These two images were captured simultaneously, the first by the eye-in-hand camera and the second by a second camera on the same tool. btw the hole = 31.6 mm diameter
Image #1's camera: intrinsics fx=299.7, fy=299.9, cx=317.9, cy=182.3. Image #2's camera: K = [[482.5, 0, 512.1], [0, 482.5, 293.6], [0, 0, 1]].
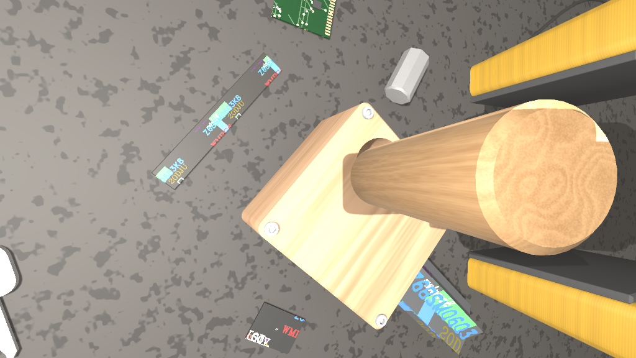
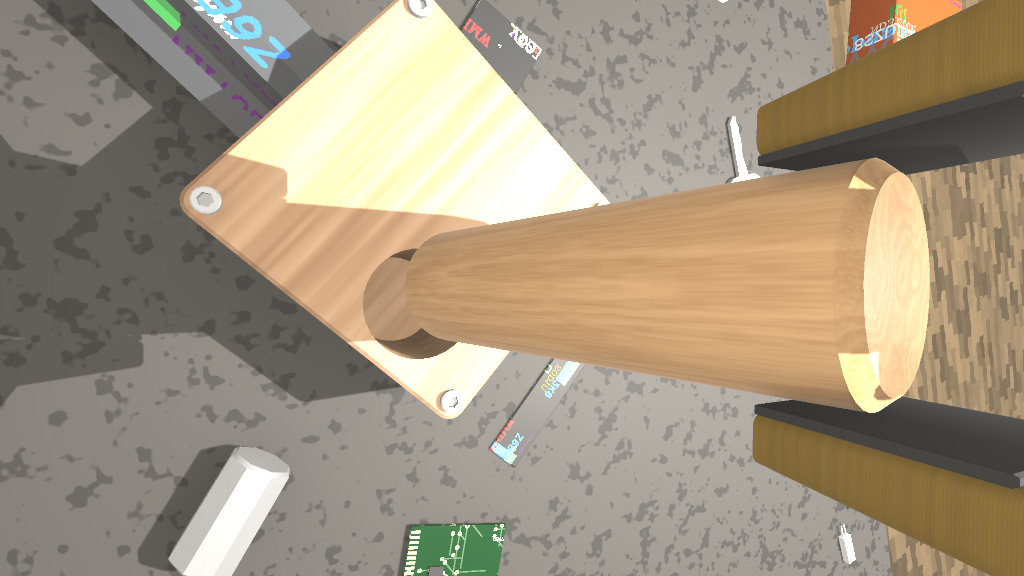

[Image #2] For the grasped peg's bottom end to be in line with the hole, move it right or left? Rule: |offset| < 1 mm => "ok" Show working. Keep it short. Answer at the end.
Leading end at (451, 286), hole at (420, 303)
Gap along the axis ≈ 7.5 mm
Pushed straight in, it lands at (444, 286)
Its miss has a component of 23.7 px right
Scale that way ≈ 3.42 px/mm
Offset = 23.7 / 3.42 = 6.9 mm
Final answer: Left
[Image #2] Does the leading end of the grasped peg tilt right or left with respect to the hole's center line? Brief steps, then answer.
Leading end at (451, 286)
50 mm back along its center line: (584, 286)
If it were straight, that would be at (527, 287)
The difference has a component of 61.1 px right
At about 4.71 px/mm, that's 61.1 / 4.71 = 13.0 mm
Its back end leans asin(13.0 / 50) = 15° that way, so its leading end points left
Final answer: Left
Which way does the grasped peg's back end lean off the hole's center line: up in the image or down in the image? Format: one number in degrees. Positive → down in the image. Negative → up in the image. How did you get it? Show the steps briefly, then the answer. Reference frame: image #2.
Leading end at (451, 286)
50 mm back along its center line: (584, 286)
If it were straight, that would be at (527, 287)
The difference has a component of 1.0 px up in the image
At about 5.33 px/mm, that's 1.0 / 5.33 = 0.2 mm
Its back end leans asin(0.2 / 50) = 0° that way
Final answer: 0
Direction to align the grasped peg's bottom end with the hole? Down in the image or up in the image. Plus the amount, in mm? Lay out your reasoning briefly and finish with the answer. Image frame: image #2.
Leading end at (451, 286), hole at (420, 303)
Gap along the axis ≈ 7.5 mm
Pushed straight in, it lands at (444, 286)
Its miss has a component of 17.6 px up in the image
Scale that way ≈ 3.48 px/mm
Offset = 17.6 / 3.48 = 5.1 mm
Final answer: Down, 5.1 mm
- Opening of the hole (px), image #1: (380, 167)
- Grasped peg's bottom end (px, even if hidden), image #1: (377, 176)
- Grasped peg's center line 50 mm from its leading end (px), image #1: (425, 176)
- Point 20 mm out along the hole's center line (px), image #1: (404, 165)
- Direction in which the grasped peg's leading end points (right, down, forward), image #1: [-0.13, -0.02, 0.99]
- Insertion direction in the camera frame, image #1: [-0.39, -0.02, 0.92]
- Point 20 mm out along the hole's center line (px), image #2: (438, 307)
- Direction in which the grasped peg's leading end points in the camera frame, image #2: [-0.62, -0.01, 0.79]
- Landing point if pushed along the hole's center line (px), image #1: (369, 176)
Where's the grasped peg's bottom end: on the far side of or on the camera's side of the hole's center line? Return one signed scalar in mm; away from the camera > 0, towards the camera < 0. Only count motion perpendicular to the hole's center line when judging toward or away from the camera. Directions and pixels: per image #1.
-7.1
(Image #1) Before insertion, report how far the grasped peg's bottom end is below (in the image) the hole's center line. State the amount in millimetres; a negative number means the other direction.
+4.9
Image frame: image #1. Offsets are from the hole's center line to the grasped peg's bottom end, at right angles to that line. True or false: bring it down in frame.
False
